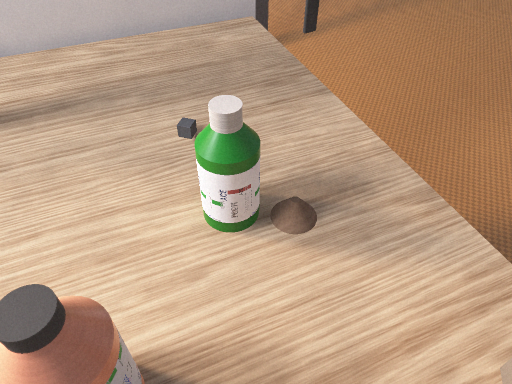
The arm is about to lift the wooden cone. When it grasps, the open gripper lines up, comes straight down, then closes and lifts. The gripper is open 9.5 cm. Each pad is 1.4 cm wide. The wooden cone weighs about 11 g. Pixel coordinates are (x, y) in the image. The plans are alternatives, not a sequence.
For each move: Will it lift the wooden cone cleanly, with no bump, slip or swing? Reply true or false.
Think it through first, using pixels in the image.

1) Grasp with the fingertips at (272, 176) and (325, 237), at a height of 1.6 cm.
Way in: clear.
The fingers overlap it by 0.9 cm from their tips.
They meet a corner or a slope.
That's too steep for friction to hold.
Answer: false

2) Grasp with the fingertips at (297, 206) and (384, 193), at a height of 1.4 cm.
Way in: a finger hits the wooden cone at (295, 196).
Answer: false
